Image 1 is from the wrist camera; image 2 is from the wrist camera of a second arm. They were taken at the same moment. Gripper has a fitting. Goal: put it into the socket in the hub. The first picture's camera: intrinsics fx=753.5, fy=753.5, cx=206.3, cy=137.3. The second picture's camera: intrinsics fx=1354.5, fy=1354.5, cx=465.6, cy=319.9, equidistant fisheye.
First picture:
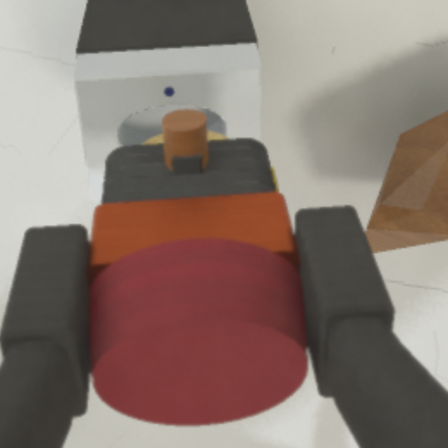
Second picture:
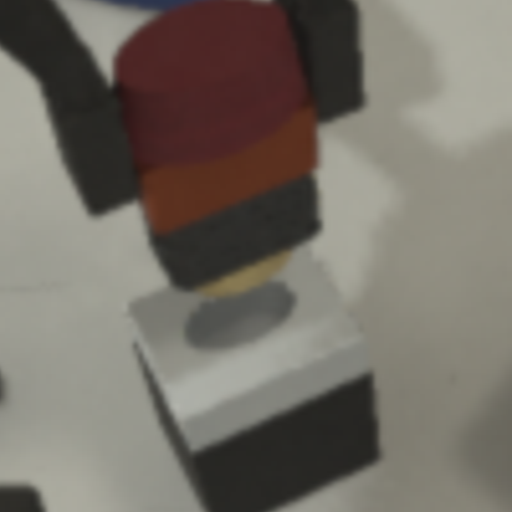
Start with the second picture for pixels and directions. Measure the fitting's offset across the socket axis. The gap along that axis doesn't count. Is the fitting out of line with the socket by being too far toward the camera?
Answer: No

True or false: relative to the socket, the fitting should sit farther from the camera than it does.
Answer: False

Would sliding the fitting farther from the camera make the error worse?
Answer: Yes

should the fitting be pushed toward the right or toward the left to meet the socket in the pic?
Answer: toward the left

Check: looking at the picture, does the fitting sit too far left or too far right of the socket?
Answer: Too far right

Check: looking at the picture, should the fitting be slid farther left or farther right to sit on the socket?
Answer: Farther left
